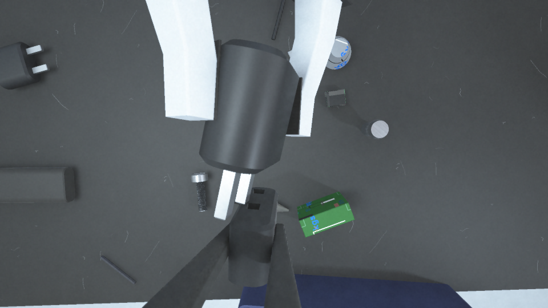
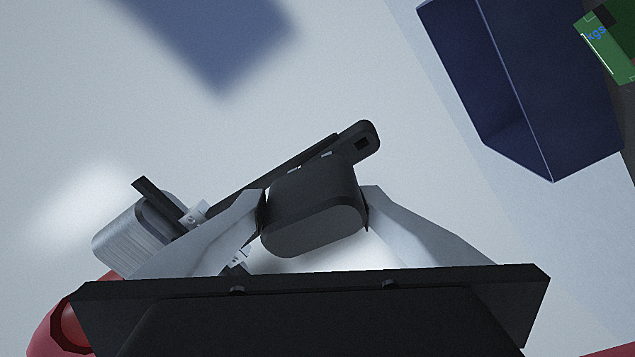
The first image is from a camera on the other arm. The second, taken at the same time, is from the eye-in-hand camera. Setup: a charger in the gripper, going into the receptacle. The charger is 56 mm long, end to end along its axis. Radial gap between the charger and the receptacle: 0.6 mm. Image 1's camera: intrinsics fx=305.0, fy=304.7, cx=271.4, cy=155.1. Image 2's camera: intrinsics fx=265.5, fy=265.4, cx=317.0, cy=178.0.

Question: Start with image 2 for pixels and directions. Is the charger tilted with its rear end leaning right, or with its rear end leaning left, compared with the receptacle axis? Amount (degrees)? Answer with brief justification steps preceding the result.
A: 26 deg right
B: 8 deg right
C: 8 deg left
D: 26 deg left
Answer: Tip at (310, 163)
50 mm back along its center line: (312, 223)
If it were straight, that would be at (297, 213)
The difference has a component of 16.3 px right
At about 2.4 px/mm, that's 16.3 / 2.4 = 6.8 mm
Its rear end leans asin(6.8 / 50) = 8° that way, so its tip points left
=> B
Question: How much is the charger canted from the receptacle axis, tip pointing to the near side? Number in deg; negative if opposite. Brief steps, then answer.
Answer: Tip at (310, 163)
50 mm back along its center line: (312, 223)
If it were straight, that would be at (297, 213)
The difference has a component of 8.8 px to the far side
At about 1.95 px/mm, that's 8.8 / 1.95 = 4.5 mm
Its rear end leans asin(4.5 / 50) = 5° that way, so its tip points to the near side
=> 5
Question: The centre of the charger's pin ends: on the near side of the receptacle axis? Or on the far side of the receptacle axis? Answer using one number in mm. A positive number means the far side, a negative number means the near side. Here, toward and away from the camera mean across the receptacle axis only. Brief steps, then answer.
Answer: Image 2: tip at (310, 163), receptacle at (345, 154)
Image 1: tip at (233, 208), receptacle at (256, 198)
Let g be the gap along the axis, d the offset away from image 2's camera, and s the offset to the right in image 2
s ≈ -18.8 mm
In image 2 it looks 5.0 mm out along the axis: 0.38 g + 0.91 d + 0.15 s = 5.0
In image 1 it looks -4.4 mm out along the axis: 0.96 g - 0.22 d + 0.2 s = -4.4
Solving: g = 1.2 mm, d = 8.1 mm
=> 8.1
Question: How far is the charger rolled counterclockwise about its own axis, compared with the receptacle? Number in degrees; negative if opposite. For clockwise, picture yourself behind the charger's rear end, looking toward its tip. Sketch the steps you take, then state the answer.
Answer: Across its tip, its midline runs from (289, 173) to (332, 153)
Matched to the receptacle, that would run from (291, 176) to (330, 150)
So it's rolled about 9° clockwise
=> -9
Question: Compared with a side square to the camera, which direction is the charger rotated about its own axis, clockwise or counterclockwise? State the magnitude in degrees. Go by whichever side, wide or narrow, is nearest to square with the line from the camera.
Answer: counterclockwise, 27 deg
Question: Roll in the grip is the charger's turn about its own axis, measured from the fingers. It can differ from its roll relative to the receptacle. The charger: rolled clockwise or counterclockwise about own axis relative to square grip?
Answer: counterclockwise
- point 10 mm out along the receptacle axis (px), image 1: (257, 175)
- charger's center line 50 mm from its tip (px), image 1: (262, 74)
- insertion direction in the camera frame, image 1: [-0.06, 0.99, 0.16]
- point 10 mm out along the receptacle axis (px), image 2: (345, 161)
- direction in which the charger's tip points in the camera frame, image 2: [-0.04, -0.55, 0.83]
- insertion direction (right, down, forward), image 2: [0.09, -0.46, 0.88]
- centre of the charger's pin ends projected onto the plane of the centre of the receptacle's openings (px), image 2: (310, 162)
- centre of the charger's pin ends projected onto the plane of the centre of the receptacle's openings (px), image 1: (233, 211)
